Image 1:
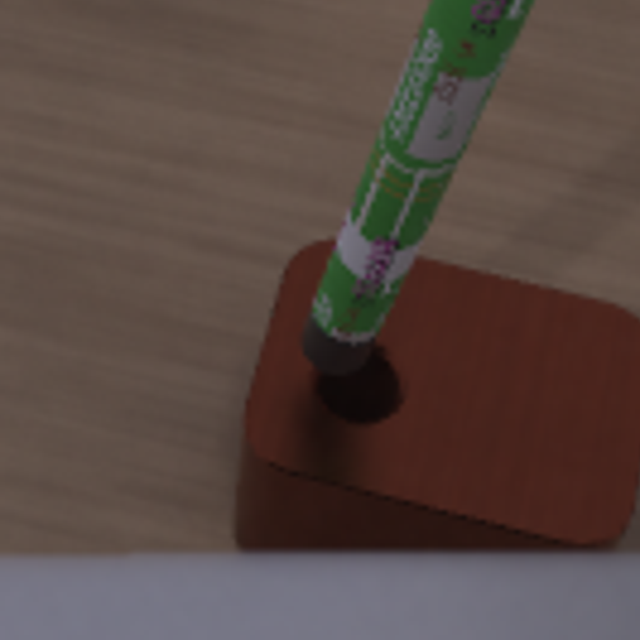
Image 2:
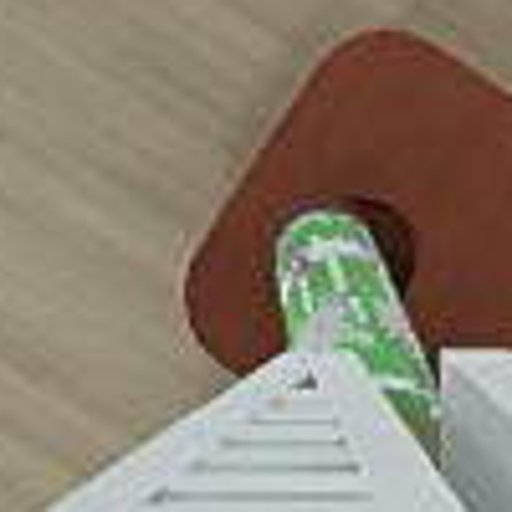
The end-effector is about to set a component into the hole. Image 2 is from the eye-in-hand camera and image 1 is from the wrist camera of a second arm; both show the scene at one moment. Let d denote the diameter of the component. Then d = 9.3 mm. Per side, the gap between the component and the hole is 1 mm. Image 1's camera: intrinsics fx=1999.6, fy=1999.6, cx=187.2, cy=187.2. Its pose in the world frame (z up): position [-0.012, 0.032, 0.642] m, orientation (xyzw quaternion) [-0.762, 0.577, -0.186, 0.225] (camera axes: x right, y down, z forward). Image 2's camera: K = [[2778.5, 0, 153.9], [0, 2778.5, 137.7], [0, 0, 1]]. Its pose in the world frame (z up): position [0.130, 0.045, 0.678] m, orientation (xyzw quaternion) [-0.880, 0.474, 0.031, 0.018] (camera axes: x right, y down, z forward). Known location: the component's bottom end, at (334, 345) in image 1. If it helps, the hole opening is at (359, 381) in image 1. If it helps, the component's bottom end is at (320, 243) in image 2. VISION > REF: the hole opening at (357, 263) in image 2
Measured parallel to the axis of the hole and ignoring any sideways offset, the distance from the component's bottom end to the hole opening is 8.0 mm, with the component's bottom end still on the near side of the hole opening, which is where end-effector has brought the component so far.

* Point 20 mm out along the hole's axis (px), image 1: (374, 306)
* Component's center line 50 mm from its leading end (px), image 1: (413, 159)
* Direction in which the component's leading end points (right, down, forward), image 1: [-0.11, 0.48, 0.87]
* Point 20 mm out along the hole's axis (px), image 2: (358, 273)
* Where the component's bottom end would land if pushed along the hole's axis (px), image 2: (321, 240)
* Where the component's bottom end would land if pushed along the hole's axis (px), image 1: (329, 374)

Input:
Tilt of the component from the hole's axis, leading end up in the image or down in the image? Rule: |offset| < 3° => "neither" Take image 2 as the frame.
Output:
Up

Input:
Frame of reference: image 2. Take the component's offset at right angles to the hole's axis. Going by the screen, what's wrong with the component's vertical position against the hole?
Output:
It's high

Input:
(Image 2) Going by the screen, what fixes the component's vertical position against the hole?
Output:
Bring it lower
